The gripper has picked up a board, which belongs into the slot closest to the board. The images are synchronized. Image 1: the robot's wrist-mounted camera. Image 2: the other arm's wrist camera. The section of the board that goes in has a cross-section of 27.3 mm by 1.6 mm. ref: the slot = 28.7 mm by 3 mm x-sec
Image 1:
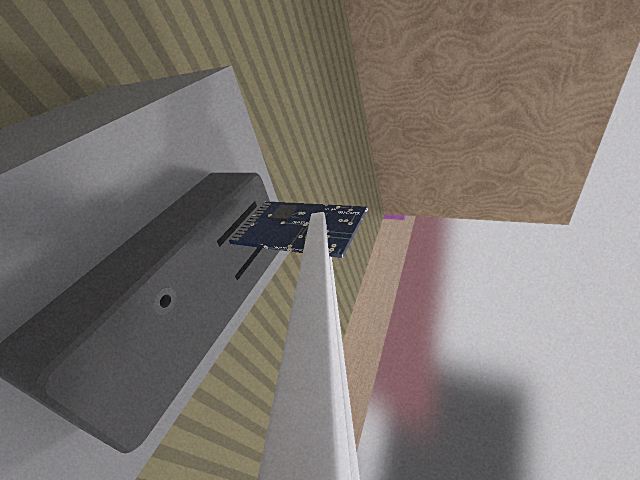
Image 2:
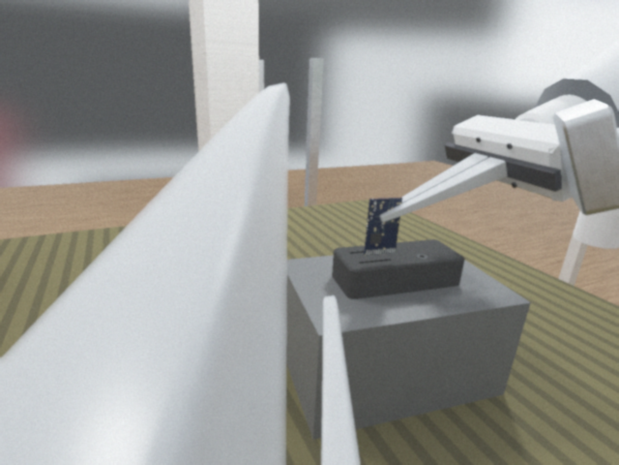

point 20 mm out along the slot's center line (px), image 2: [377, 238]
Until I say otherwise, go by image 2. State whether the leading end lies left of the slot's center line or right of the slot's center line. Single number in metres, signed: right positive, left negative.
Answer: 0.0029
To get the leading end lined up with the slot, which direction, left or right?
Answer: left
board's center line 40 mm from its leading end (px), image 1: [340, 229]
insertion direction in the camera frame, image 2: [-0.04, 0.93, 0.36]
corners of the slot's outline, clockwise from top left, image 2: [358, 262], [390, 258], [391, 260], [359, 263]
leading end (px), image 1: [248, 221]
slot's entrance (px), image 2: [375, 261]
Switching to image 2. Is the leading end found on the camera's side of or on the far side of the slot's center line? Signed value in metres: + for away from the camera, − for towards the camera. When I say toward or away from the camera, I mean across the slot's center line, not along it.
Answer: -0.0015
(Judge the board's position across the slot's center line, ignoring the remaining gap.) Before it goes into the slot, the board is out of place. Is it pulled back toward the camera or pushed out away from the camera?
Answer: Pulled back
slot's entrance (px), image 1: [238, 222]
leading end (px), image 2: [379, 253]
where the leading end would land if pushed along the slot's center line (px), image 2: [378, 262]
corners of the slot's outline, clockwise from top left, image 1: [254, 200], [257, 206], [219, 247], [216, 241]
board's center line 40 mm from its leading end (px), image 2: [385, 205]
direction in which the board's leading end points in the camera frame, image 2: [-0.04, 0.93, 0.36]
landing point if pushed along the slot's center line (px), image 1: [233, 219]
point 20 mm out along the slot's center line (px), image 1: [278, 225]
